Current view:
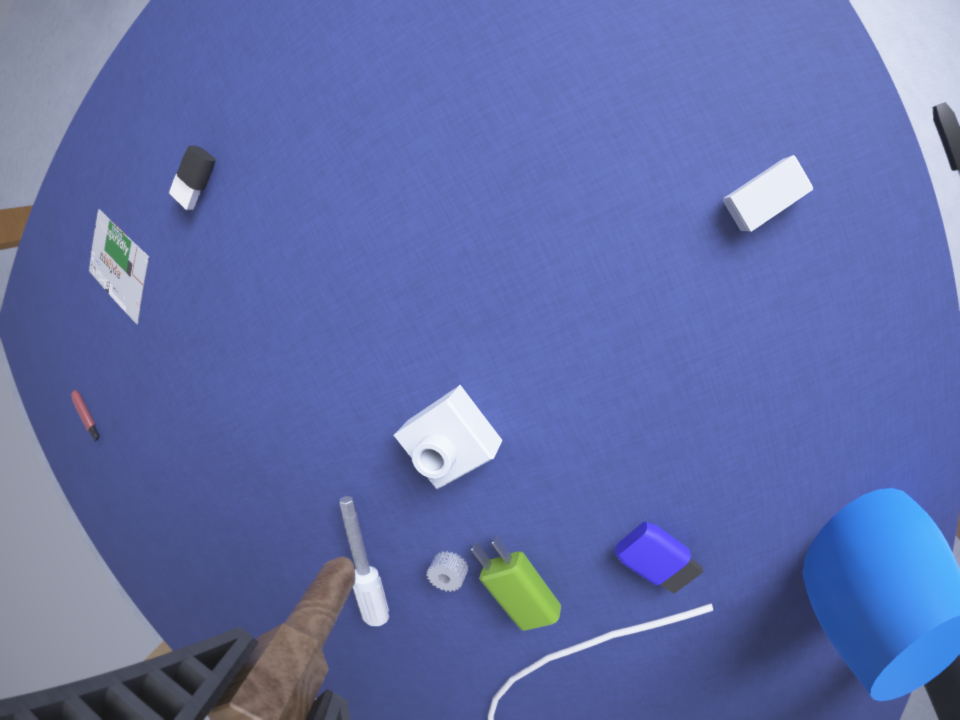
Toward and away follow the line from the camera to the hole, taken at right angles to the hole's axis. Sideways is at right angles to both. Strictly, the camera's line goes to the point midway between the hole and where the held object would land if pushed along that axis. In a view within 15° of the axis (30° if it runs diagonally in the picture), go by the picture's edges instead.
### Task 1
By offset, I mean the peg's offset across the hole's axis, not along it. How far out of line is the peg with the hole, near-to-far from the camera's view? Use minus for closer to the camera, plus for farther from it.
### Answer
-2.4 mm
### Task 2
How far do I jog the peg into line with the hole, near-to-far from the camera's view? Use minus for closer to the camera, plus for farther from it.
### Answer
+2.4 mm
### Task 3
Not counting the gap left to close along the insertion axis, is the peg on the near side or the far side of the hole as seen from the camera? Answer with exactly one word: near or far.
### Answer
near
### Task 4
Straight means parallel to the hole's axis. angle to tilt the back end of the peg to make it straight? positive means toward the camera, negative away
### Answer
-21°
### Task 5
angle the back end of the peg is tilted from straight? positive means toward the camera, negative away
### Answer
+21°
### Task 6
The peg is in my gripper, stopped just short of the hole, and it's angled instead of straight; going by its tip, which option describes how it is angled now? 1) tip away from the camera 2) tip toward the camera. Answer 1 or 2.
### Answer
1
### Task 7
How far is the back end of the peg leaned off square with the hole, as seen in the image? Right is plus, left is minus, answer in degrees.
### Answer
4°
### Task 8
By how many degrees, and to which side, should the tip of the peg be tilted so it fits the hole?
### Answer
4° to the right
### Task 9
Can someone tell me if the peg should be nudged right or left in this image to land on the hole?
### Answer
It should be nudged right.
